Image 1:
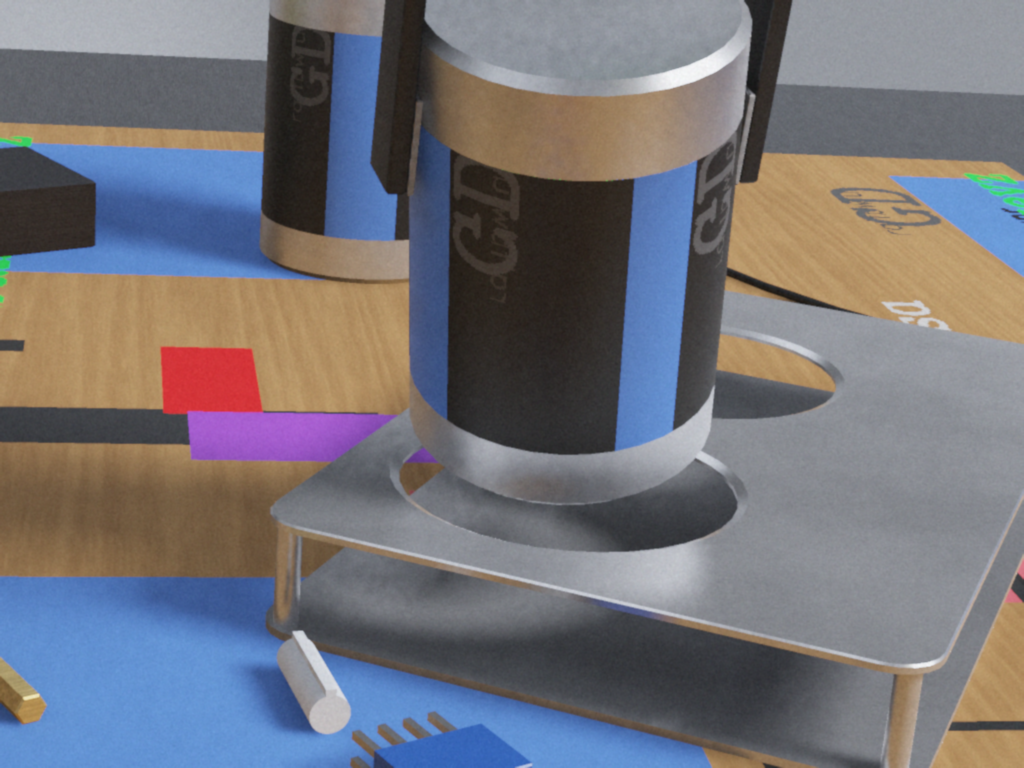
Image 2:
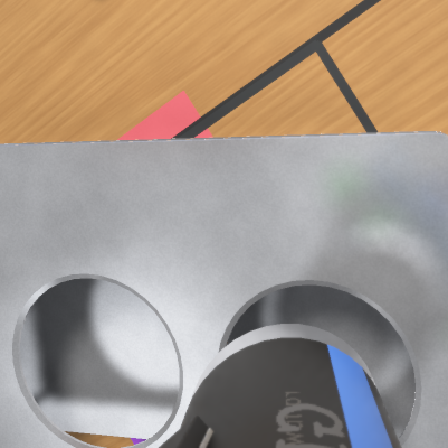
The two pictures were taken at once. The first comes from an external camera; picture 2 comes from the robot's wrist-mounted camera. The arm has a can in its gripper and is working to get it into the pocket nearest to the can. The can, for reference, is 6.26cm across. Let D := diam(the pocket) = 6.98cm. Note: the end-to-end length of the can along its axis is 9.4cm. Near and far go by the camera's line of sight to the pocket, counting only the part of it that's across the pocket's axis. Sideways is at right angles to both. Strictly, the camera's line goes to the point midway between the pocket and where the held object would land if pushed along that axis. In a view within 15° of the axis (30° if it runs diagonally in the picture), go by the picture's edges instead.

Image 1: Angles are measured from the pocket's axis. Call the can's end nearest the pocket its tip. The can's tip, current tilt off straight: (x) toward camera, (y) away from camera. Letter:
y
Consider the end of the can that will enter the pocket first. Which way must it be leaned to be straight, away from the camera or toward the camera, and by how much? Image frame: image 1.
Toward the camera, 17°
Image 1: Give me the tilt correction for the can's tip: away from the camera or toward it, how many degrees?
Toward the camera, 17°
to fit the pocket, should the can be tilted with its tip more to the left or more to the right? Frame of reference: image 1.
left
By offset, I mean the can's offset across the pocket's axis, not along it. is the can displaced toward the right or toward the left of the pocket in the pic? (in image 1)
toward the left
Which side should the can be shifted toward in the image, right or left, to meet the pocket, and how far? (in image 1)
Right, 3.1 mm
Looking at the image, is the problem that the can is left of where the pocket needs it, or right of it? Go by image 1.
It's left of it.
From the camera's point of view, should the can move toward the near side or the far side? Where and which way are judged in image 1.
Toward the near side.
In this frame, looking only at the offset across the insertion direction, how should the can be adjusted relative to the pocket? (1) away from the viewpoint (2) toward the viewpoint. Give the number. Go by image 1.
2
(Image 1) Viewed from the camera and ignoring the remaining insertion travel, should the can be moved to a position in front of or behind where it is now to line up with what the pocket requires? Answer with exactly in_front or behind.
in_front
